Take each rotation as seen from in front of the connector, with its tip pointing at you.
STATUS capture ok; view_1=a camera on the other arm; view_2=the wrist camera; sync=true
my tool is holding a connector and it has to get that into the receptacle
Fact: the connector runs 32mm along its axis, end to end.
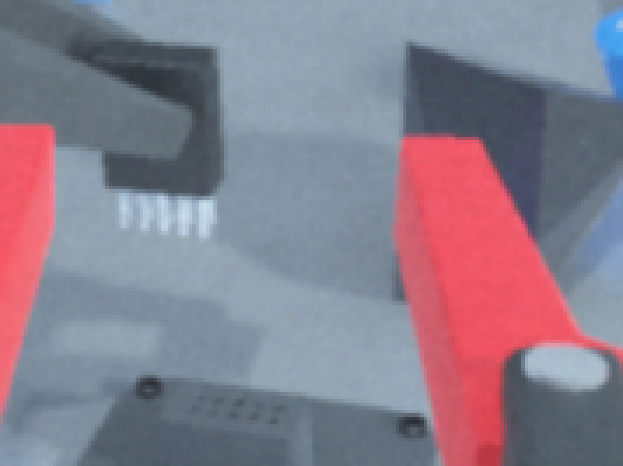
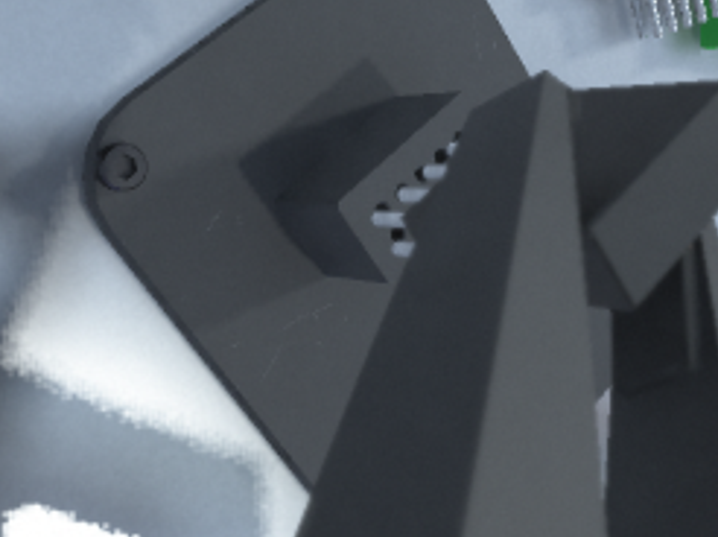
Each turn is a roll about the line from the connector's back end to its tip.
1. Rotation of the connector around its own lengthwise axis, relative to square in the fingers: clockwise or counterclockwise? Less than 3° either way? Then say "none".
counterclockwise
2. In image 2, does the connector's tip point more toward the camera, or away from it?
away
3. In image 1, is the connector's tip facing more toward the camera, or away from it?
away
